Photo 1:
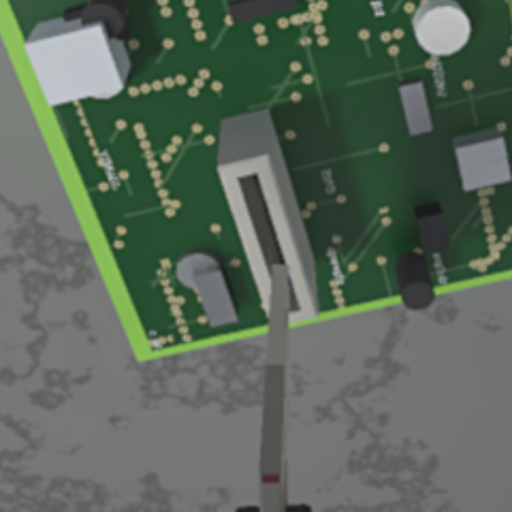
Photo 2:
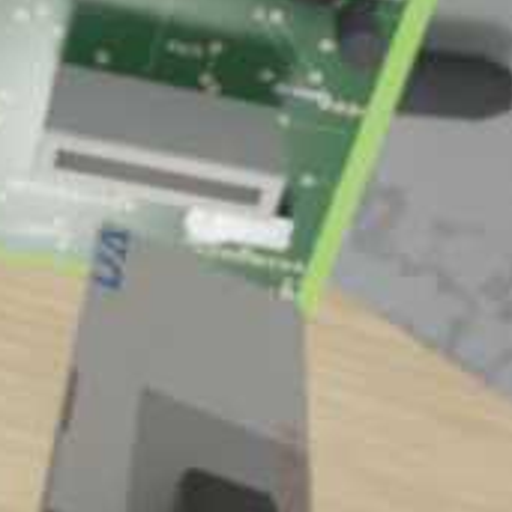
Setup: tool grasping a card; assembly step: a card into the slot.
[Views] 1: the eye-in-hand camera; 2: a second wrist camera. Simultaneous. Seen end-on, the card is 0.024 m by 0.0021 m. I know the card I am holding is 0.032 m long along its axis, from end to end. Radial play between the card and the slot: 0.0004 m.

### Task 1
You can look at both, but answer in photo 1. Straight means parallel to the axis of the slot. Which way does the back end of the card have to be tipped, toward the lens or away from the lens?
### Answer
Away from the lens
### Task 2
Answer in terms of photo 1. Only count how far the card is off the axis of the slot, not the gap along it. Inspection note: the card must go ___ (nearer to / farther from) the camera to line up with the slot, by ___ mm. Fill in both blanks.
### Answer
Nearer to, 5.0 mm
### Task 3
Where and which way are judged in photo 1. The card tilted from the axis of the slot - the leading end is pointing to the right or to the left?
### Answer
Right
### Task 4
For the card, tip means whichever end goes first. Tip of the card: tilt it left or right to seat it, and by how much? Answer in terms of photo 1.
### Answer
Left by 3°
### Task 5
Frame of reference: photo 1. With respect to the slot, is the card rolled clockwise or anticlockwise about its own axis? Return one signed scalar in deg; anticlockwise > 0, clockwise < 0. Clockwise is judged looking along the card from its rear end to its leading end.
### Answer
-14
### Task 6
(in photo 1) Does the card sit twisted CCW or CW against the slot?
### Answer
It sits twisted 14° CW.
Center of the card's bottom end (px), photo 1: [281, 340]
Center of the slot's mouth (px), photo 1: [270, 246]
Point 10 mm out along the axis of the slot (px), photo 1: [270, 293]
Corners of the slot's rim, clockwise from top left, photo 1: [236, 177], [257, 172], [301, 310], [282, 314]
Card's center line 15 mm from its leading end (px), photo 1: [277, 429]
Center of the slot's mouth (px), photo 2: [159, 178]
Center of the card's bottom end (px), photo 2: [201, 268]
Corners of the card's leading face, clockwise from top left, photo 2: [105, 217], [304, 305], [294, 317], [96, 230]
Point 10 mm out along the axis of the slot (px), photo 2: [155, 238]
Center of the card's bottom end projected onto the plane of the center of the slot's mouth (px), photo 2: [201, 186]
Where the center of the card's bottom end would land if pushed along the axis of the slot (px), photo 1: [279, 274]
